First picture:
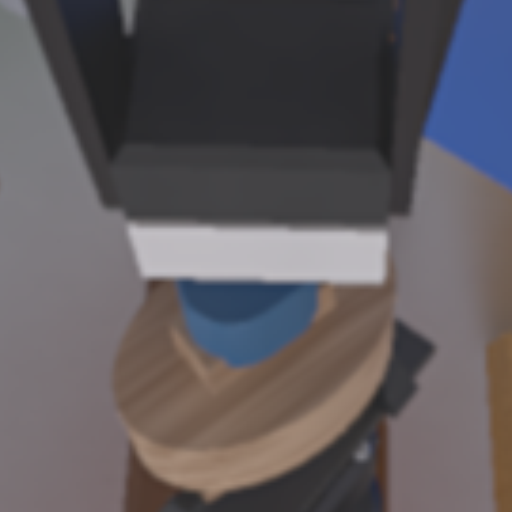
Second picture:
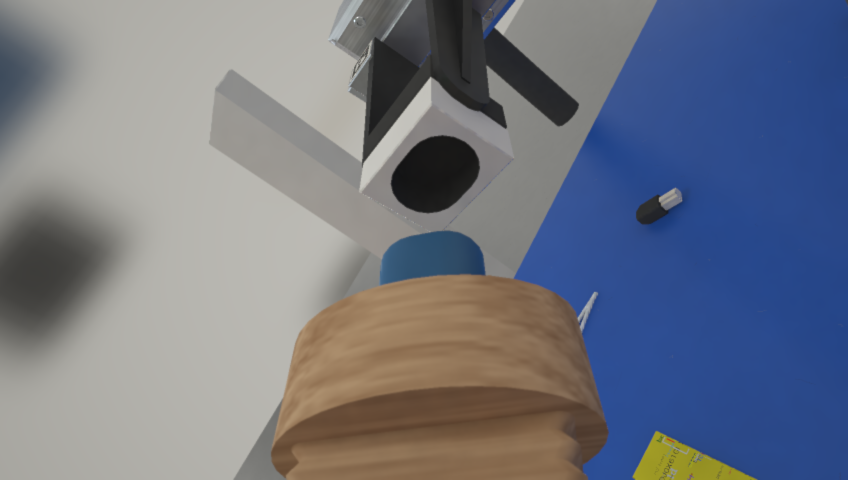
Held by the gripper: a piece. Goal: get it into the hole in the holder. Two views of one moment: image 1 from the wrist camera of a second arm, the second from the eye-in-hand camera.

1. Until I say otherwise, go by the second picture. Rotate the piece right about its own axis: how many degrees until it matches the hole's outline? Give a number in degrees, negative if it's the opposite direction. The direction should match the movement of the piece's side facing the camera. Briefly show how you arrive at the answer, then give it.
Across its tip, its midline runs from (385,268) to (479,252)
Matched to the hole, that would run from (404,287) to (462,230)
So it's rolled about 41° right
So: -41
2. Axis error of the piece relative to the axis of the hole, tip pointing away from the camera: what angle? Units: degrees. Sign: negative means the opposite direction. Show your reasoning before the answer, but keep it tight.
If it were straight, the piece would be seen about 43° from end-on
It's seen about 43° from end-on
Its rear end leans 43 - 43 = 0°
So: 0
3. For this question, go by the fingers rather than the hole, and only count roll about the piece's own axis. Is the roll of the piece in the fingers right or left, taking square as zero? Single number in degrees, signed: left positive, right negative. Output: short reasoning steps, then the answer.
Across its tip, its midline runs from (385,268) to (479,252)
Square in the fingers, that would run from (384,260) to (480,260)
So it's rolled about 13° left
So: 13
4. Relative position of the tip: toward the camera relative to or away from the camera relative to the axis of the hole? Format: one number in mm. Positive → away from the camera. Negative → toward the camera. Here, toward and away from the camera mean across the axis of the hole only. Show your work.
The second picture: tip at (432,260), hole at (434,176)
The first picture: tip at (246,265), hole at (268,195)
Let g be the gap along the axis, d the offset away from the second picture's camera, and s the offset to the right in the second picture
s ≈ -1.1 mm
In the second picture it looks 19.7 mm out along the axis: 0.57 g + 0.82 d + 0.01 s = 19.7
In the first picture it looks 10.8 mm out along the axis: 0.51 g - 0.62 d - 0.6 s = 10.8
Solving: g = 26.6 mm, d = 5.5 mm
So: 5.5
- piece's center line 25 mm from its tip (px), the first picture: (256,328)
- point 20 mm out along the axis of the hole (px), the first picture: (274,260)
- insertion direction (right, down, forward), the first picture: [0.03, -0.45, -0.89]
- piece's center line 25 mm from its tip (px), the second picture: (433,345)
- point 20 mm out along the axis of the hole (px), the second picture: (435,224)
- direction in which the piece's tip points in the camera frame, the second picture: [0.00, -0.66, 0.75]
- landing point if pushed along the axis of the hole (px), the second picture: (431,193)
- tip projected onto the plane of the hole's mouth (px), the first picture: (234,179)
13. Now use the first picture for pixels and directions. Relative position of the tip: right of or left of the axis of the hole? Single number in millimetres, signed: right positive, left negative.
-4.5
